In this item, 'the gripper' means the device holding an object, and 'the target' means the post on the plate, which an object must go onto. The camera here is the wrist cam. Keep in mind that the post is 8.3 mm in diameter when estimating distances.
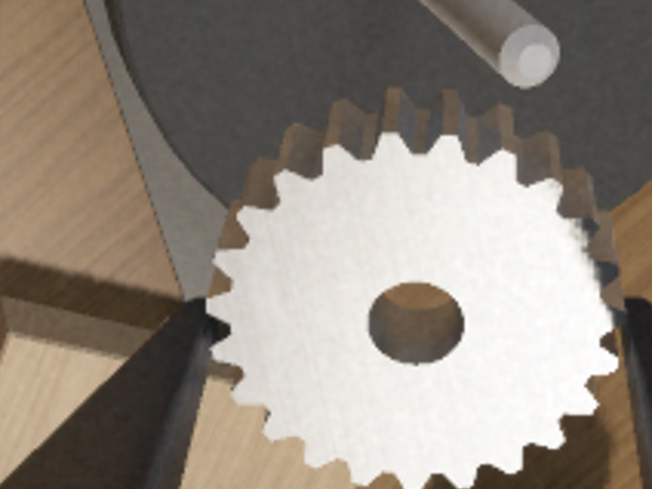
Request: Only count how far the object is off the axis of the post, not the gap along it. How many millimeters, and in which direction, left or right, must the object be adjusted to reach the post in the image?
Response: 29.7 mm, right

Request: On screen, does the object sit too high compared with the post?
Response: No

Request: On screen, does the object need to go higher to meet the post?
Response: Yes

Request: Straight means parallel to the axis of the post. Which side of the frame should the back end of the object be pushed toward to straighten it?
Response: Right
